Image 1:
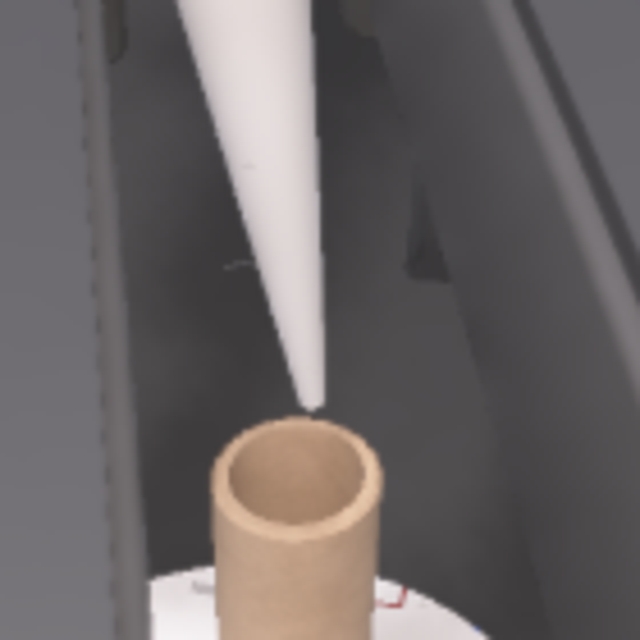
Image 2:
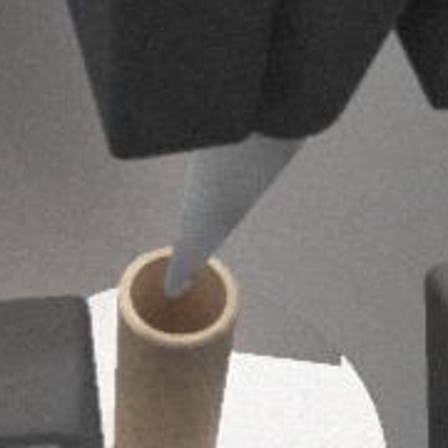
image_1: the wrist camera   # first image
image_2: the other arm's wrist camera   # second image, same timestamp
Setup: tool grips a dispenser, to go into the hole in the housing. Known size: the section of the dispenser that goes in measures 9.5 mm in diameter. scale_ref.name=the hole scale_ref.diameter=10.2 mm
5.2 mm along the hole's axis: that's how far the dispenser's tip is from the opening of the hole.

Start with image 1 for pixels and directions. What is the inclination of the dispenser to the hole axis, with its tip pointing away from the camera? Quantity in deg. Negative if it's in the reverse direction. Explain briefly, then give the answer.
If it were straight, the dispenser would be seen about 44° from end-on
It's seen about 54° from end-on
Its back end leans 54 - 44 = 10° further from the camera, so its tip points nearer to the camera
Answer: -10

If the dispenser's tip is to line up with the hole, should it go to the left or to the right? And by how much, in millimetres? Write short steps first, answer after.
Tip at [312, 401], hole at [296, 474]
Gap along the axis ≈ 5.2 mm
Pushed straight in, it lands at [312, 446]
Its miss has a component of 15.2 px to the right
Scale that way ≈ 13.41 px/mm
Offset = 15.2 / 13.41 = 1.1 mm
Answer: 1.1 mm left

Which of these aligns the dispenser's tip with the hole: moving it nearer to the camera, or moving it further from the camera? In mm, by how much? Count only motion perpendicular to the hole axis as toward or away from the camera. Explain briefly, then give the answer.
Image 1: tip at [312, 401], hole at [296, 474]
Image 2: tip at [173, 288], hole at [178, 294]
Let g be the gap along the axis, d the offset away from image 1's camera, and s the offset to the right in image 1
s ≈ 1.1 mm
In image 1 it looks 5.6 mm out along the axis: 0.66 g + 0.75 d = 5.6
In image 2 it looks 0.5 mm out along the axis: 0.57 g - 0.81 d - 0.15 s = 0.5
Solving: g = 5.2 mm, d = 2.9 mm
Answer: 2.9 mm nearer

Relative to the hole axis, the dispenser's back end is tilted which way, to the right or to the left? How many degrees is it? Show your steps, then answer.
Tip at [312, 401]
30 mm back along its center line: [253, 46]
If it were straight, that would be at [313, 83]
The difference has a component of 61.4 px to the left
At about 15.14 px/mm, that's 61.4 / 15.14 = 4.1 mm
Its back end leans asin(4.1 / 30) = 8° that way, so its tip points to the right
Answer: 8° left

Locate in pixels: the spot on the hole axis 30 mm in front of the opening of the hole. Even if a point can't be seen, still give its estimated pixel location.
[297, 173]

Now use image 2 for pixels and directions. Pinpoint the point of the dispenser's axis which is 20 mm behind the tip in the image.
[220, 191]

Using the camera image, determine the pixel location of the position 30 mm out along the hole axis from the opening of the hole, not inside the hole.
[197, 93]

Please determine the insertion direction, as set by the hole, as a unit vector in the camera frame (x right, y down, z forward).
[-0.02, 0.60, 0.80]

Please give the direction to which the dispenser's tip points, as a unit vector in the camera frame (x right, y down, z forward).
[-0.17, 0.44, 0.88]

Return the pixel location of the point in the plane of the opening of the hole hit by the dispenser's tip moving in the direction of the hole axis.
[170, 317]

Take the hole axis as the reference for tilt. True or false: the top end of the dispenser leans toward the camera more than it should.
True

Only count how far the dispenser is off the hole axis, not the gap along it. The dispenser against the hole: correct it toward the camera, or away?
away

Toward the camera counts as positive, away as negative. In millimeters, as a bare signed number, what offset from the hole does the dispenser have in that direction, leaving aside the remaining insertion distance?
3.0

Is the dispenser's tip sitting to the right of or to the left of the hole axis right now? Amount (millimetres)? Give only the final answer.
0.6 mm left

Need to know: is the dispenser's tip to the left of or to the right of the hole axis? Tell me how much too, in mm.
0.6 mm left
